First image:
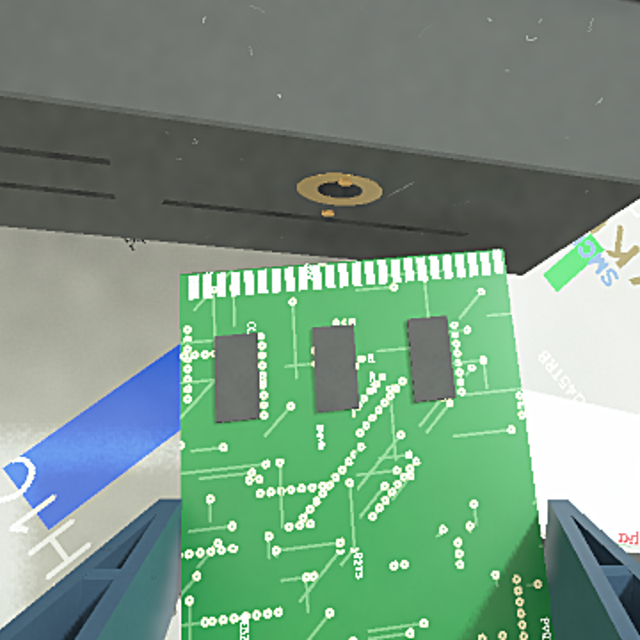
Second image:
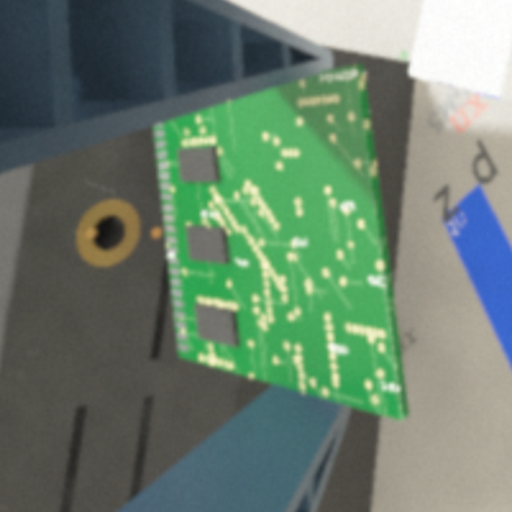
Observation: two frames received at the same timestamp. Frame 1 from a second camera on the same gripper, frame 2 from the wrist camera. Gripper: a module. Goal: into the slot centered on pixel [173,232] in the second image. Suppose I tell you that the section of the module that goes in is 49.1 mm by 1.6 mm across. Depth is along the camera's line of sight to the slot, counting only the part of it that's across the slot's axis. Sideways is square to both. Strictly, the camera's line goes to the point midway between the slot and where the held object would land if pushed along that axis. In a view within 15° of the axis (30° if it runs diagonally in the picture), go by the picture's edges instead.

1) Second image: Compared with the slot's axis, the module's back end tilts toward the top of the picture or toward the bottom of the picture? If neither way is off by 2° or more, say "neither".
Up
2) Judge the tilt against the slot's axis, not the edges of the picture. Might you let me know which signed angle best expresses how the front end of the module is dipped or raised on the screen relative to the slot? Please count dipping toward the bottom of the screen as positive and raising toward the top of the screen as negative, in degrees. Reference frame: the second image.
+6°
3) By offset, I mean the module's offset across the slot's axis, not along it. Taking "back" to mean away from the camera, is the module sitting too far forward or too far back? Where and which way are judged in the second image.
too far forward
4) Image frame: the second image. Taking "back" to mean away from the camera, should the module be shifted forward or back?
back
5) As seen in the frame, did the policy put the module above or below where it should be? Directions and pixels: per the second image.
Above
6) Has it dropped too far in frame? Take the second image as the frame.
No
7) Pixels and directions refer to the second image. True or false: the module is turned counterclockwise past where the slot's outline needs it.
True
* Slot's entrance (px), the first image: [323, 219]
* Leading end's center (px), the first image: [346, 262]
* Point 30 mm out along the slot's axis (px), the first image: [312, 406]
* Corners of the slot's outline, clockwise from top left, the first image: [163, 199], [468, 233], [464, 236], [163, 204]
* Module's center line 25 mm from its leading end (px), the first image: [357, 428]
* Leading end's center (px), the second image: [167, 224]
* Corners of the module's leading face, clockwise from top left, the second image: [150, 100], [157, 99], [185, 350], [178, 353]
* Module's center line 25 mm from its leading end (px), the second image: [239, 229]
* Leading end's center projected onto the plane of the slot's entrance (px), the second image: [146, 218]
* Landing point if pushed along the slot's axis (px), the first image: [348, 208]
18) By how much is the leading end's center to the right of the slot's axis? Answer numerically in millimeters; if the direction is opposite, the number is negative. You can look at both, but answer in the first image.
4
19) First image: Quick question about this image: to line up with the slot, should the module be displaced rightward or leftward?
It should be displaced leftward.
